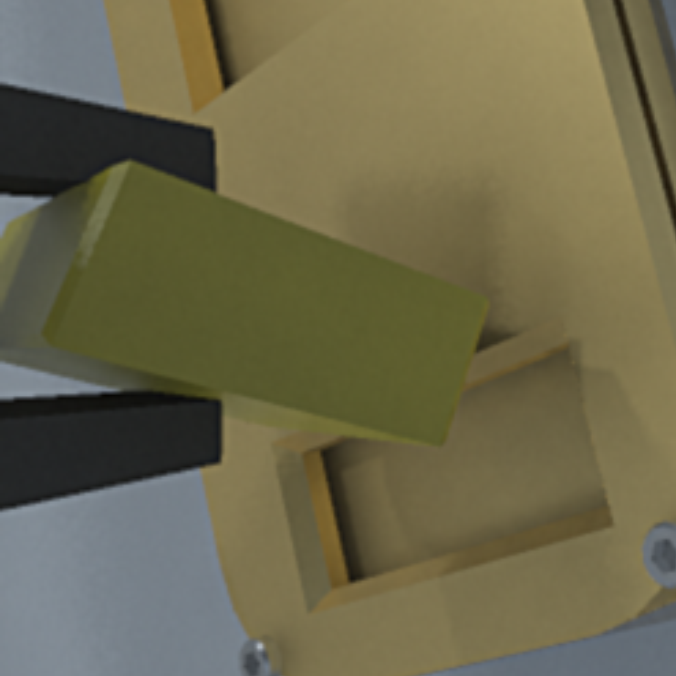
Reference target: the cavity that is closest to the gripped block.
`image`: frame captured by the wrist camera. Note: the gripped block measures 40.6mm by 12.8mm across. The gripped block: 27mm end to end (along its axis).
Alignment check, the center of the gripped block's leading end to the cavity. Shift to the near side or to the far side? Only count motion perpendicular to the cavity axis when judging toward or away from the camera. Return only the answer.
Far side

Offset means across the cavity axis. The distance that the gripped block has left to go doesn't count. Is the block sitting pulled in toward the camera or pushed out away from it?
Pulled in toward the camera, 3.1 mm.

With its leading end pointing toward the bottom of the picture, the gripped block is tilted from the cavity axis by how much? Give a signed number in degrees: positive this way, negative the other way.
+22

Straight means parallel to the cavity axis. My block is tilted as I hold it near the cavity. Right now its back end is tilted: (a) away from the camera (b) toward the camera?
a

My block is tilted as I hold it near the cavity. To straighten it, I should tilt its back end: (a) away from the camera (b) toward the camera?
b

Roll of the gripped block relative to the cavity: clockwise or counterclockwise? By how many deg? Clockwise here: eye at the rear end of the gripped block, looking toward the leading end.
Clockwise, 18°

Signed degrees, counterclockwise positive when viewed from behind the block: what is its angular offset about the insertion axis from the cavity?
-18

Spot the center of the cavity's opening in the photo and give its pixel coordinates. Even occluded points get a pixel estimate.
x=422, y=479

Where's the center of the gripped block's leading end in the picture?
x=369, y=371

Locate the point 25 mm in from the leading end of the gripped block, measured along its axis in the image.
x=55, y=277

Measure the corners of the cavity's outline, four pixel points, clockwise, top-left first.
x=284, y=455, x=551, y=343, x=593, y=509, x=314, y=594

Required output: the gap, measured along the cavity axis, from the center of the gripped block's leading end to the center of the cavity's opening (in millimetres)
6.8 mm

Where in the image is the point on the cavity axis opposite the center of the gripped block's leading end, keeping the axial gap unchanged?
x=361, y=491

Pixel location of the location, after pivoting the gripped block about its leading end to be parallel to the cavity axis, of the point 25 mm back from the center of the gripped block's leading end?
x=61, y=394

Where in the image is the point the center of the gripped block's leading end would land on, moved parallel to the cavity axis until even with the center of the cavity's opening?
x=430, y=367

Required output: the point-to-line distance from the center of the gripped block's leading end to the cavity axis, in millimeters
11.7 mm
